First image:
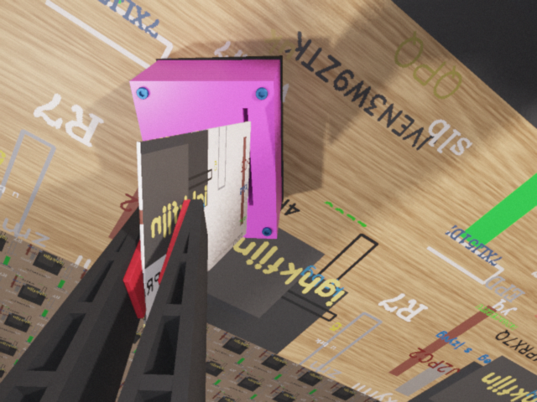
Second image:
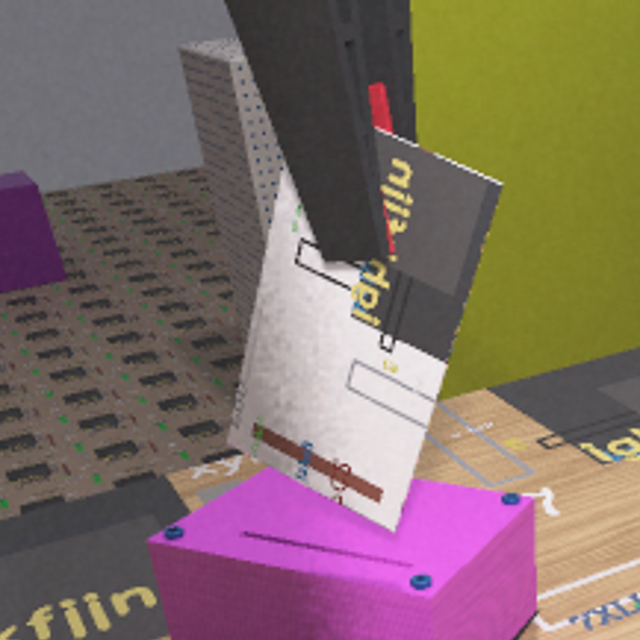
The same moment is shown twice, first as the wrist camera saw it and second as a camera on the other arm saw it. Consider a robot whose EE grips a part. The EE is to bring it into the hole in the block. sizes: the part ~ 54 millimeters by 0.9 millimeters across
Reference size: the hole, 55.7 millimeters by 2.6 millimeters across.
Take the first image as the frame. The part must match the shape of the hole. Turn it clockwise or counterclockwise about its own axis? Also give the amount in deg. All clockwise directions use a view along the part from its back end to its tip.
1° counterclockwise
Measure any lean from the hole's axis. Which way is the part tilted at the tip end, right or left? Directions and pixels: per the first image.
Right
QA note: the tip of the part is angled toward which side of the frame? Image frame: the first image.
Right
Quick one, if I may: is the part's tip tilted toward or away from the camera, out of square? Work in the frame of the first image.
Away
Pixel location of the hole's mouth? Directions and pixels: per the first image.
(248, 160)
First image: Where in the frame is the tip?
(247, 179)
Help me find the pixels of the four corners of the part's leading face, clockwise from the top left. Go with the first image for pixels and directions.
(249, 124), (250, 124), (246, 230), (244, 230)
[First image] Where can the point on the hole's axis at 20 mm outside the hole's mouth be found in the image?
(242, 180)
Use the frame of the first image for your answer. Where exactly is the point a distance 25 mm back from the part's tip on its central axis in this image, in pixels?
(227, 191)
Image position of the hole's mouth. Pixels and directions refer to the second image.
(324, 549)
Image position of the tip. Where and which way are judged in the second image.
(309, 487)
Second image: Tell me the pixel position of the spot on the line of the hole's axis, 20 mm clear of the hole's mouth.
(314, 480)
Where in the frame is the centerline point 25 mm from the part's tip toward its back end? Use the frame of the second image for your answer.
(332, 398)
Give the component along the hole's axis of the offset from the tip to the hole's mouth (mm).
19
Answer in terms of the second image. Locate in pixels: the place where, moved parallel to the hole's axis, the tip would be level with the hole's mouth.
(318, 552)
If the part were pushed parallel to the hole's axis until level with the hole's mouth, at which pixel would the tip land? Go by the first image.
(253, 160)
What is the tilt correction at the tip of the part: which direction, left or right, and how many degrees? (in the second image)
Right, 21°
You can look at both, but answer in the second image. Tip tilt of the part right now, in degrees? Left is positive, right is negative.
+21°
